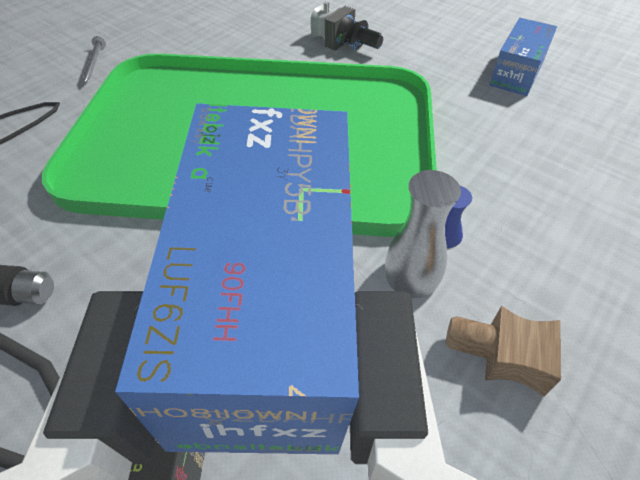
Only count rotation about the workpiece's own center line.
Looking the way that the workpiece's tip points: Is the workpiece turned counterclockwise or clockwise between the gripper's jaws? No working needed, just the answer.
clockwise

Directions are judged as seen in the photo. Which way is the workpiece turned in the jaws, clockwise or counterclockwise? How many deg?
clockwise, 4°

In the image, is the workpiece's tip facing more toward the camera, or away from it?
away

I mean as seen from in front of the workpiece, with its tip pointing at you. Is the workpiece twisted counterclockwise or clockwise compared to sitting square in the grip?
counterclockwise
